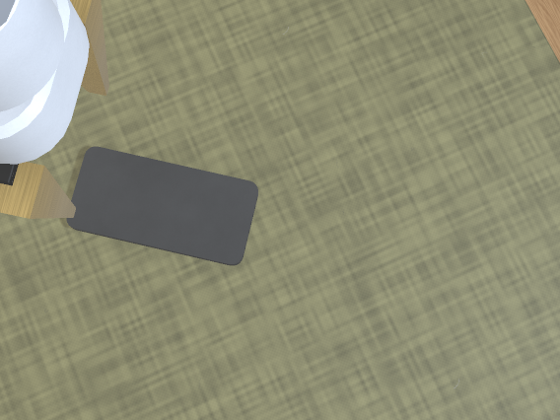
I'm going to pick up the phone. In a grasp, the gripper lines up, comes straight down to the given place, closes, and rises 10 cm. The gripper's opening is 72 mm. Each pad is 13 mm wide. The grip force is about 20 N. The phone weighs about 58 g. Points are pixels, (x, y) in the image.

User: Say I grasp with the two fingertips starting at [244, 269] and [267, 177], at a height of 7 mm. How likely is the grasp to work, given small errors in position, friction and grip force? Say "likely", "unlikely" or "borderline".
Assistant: unlikely
